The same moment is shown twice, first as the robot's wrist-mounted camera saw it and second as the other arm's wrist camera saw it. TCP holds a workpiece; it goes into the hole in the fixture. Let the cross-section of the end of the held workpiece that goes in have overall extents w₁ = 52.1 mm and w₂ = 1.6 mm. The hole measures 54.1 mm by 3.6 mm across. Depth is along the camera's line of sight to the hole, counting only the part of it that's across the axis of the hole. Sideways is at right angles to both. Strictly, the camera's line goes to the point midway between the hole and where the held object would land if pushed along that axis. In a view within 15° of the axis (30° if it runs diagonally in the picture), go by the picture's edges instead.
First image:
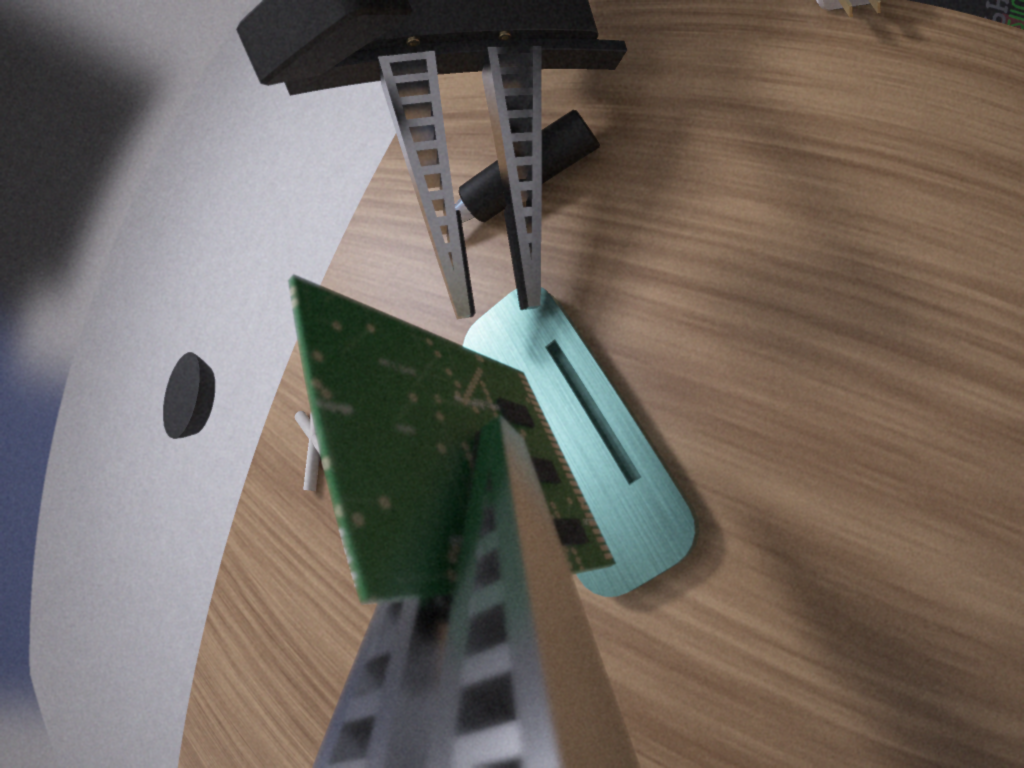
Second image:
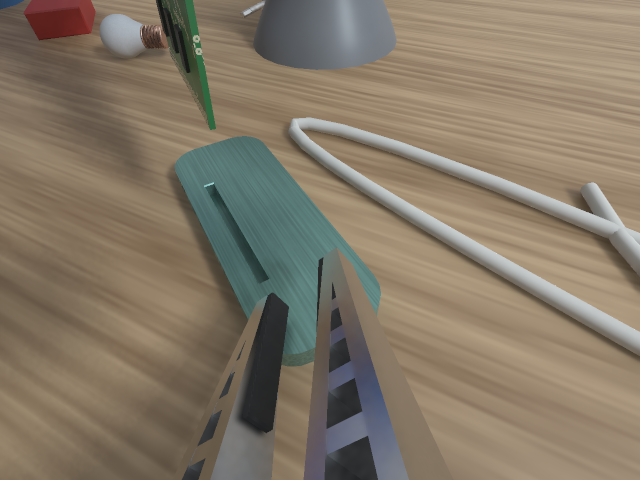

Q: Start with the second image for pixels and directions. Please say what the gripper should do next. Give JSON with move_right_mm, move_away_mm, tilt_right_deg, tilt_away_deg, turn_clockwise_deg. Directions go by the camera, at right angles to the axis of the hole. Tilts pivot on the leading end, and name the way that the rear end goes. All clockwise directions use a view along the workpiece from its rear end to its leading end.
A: {"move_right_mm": 0.3, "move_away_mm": -23.7, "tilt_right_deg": -4, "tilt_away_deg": 1, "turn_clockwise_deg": -3}
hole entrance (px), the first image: (590, 407)
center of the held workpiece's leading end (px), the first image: (564, 463)
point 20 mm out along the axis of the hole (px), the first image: (563, 393)
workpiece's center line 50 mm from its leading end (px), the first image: (407, 431)
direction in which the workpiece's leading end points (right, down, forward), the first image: [0.57, 0.22, 0.80]
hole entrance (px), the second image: (233, 226)
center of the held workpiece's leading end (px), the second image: (190, 88)
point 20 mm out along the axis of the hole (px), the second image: (219, 181)
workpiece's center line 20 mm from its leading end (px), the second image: (174, 15)
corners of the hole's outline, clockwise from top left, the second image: (204, 186), (213, 183), (269, 277), (258, 282)
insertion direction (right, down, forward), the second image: [0.02, 0.67, 0.74]
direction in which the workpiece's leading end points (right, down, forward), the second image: [-0.06, 0.67, 0.74]
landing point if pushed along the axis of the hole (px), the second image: (220, 186)
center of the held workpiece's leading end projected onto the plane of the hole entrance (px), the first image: (619, 476)
